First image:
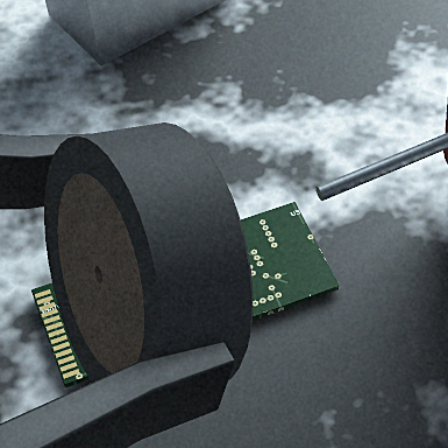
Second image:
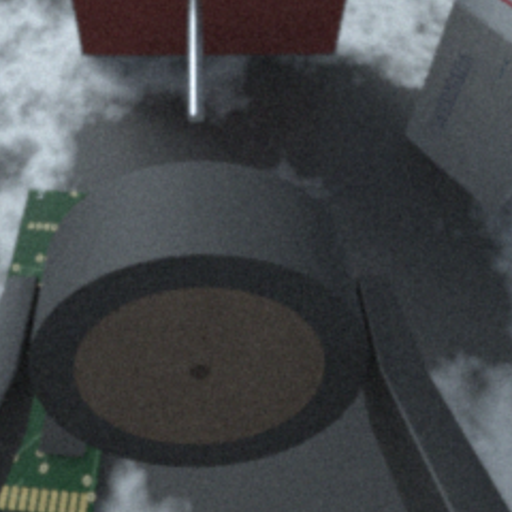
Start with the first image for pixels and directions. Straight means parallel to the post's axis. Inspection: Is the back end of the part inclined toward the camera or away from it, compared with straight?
The back end is inclined 15° toward the camera.

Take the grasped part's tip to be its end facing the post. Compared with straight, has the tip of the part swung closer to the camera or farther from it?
farther

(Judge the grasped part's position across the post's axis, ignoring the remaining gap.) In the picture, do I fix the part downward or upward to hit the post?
Fix it upward in the picture.

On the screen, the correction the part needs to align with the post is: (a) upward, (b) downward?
(a) upward

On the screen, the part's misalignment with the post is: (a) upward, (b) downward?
(b) downward

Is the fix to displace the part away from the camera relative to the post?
No

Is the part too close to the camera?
No.

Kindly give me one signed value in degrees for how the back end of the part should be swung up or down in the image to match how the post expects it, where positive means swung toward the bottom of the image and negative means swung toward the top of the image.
+9°

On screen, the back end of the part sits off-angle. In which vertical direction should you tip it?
Down
